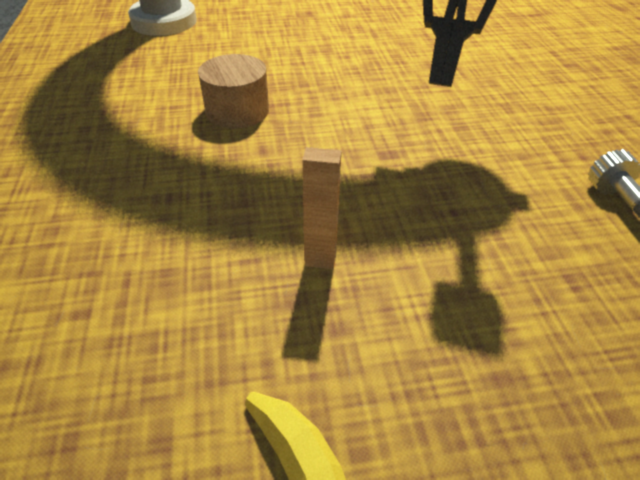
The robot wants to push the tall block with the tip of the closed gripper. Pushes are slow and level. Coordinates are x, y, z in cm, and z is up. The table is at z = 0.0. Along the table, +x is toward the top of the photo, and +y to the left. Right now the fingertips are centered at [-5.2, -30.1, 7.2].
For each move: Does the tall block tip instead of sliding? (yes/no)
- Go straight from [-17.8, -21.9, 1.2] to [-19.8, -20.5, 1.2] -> no
